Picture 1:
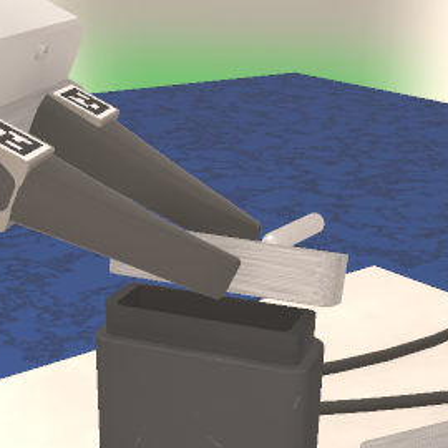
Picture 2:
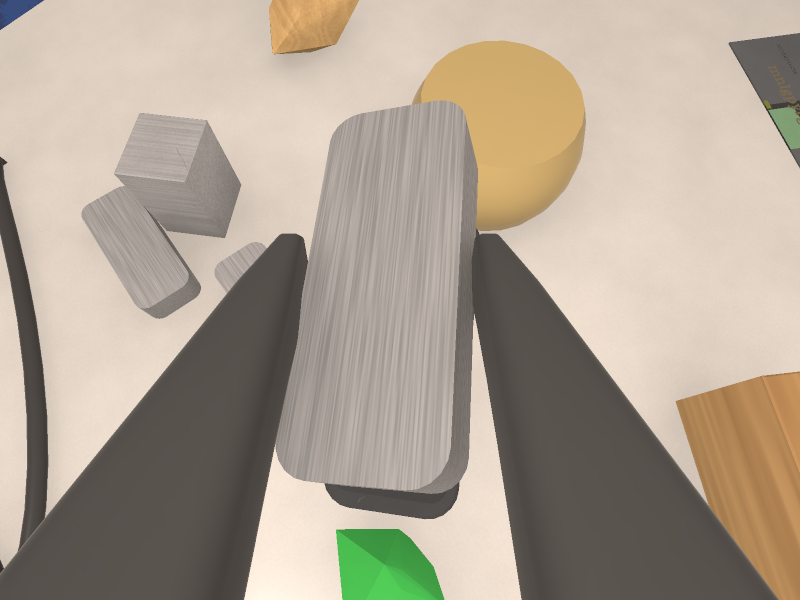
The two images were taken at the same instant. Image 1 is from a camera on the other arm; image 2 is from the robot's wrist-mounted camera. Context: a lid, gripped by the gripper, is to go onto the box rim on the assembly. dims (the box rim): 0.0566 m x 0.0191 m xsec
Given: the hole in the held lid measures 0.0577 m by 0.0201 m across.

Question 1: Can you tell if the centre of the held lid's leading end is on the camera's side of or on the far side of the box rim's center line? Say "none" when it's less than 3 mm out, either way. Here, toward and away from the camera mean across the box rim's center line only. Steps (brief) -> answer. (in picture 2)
Picture 2: lower end at (404, 299), box rim at (410, 331)
Picture 1: lower end at (225, 287), box rim at (210, 307)
Let g be the gap along the axis, d the offset away from picture 2's camera, and s the offset to the right in picture 2
s ≈ -1.2 mm
In picture 2 it looks 5.5 mm out along the axis: 0.3 g + 0.95 d + 0.02 s = 5.5
In picture 1 it looks 5.3 mm out along the axis: 0.93 g - 0.1 d - 0.36 s = 5.3
Solving: g = 5.7 mm, d = 4.0 mm
Final answer: far side

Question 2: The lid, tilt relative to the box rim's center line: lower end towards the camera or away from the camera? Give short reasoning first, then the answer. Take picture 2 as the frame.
Lower end at (404, 299)
10 mm back along its center line: (386, 274)
If it were straight, that would be at (405, 276)
The difference has a component of 2.1 px away from the camera
At about 5.87 px/mm, that's 2.1 / 5.87 = 0.4 mm
Its top leans asin(0.4 / 10) = 2° that way, so its lower end points towards the camera
Final answer: towards

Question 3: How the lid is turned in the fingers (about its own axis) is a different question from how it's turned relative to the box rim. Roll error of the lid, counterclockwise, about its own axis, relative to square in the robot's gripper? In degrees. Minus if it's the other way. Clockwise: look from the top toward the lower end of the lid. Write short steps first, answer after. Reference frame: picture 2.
Across its lower end, its midline runs from (340, 301) to (474, 296)
Square in the fingers, that would run from (340, 307) to (474, 290)
So it's rolled about 5° clockwise
Final answer: -5

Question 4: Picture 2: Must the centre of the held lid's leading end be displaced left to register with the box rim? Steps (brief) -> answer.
Lower end at (404, 299), box rim at (410, 331)
Gap along the axis ≈ 5.7 mm
Pushed straight on, it lands at (404, 310)
Its miss has a component of 6.6 px left
Scale that way ≈ 5.41 px/mm
Offset = 6.6 / 5.41 = 1.2 mm
Final answer: no

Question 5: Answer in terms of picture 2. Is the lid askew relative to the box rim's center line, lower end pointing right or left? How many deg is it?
17 deg right

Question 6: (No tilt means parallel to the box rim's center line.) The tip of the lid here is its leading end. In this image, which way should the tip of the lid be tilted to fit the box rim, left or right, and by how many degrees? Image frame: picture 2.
Left, 17 degrees

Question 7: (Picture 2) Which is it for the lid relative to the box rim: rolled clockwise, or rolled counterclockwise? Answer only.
counterclockwise

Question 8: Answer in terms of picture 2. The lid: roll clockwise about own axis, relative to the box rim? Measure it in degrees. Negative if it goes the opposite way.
-3
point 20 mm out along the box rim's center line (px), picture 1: (211, 237)
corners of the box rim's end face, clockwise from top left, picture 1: (101, 303), (130, 281), (318, 310), (299, 336)
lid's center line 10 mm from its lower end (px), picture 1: (230, 251)
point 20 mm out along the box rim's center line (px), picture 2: (412, 290)
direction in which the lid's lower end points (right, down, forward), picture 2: [0.30, 0.39, 0.87]
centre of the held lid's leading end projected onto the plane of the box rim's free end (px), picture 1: (225, 307)
